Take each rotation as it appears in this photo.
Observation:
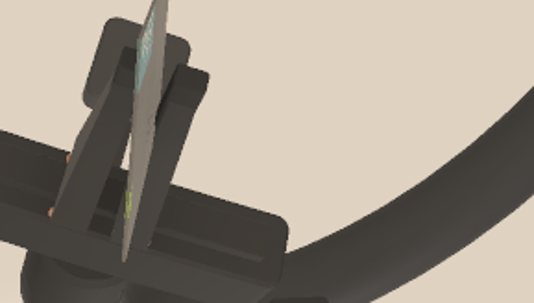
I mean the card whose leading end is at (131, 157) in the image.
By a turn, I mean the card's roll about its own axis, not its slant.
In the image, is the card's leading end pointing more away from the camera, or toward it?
toward
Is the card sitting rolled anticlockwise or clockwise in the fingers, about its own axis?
anticlockwise
